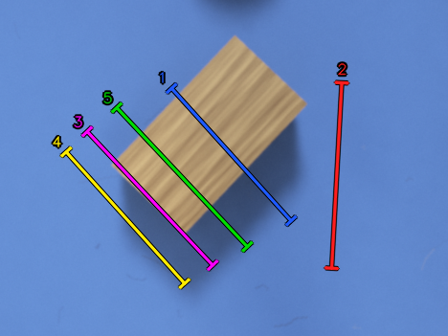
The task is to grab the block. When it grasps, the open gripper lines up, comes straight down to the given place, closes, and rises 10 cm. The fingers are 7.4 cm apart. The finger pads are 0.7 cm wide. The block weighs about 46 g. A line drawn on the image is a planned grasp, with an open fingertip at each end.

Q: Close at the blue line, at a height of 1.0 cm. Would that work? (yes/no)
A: yes
